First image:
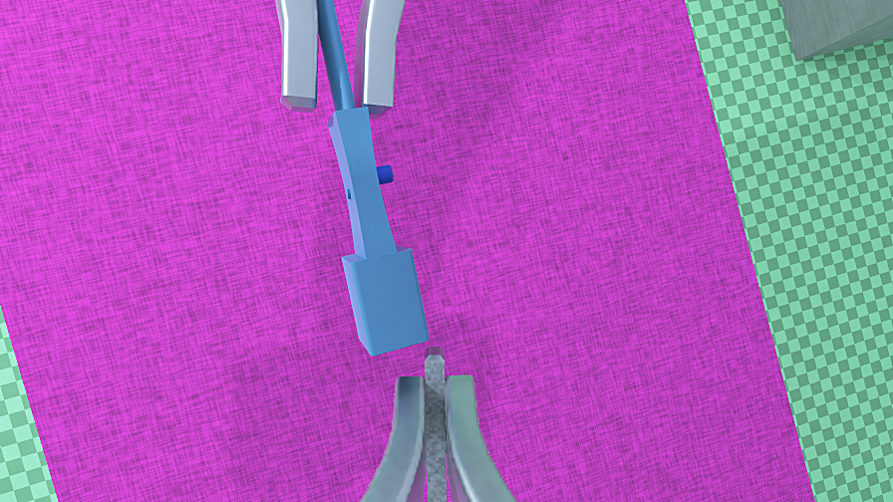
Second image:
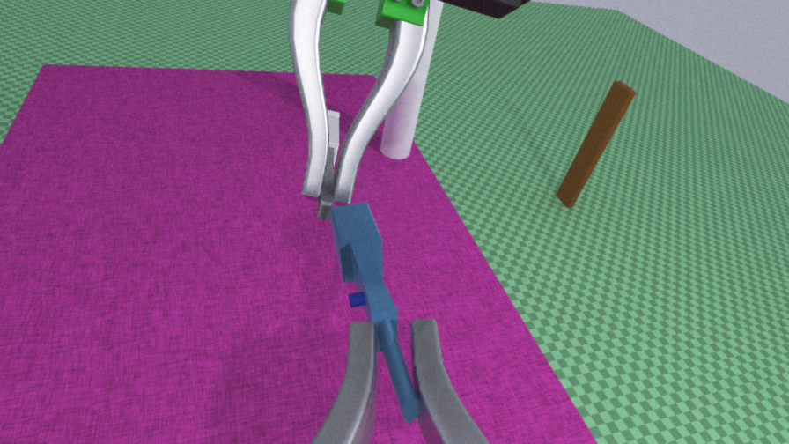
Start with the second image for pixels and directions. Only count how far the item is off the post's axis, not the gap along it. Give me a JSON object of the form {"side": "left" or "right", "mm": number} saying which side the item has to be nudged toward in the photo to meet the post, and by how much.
{"side": "left", "mm": 10}

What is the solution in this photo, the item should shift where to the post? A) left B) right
A

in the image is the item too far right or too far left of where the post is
too far right

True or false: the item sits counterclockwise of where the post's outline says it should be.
True.

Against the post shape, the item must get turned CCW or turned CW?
CW

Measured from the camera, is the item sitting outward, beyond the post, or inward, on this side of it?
Outward

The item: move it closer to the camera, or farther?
Closer

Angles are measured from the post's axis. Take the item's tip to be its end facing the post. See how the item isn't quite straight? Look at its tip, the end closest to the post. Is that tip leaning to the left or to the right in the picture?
Left

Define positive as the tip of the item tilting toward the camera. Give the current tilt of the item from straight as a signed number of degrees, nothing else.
3

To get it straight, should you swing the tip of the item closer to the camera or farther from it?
farther

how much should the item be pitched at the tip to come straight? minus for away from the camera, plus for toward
-3°
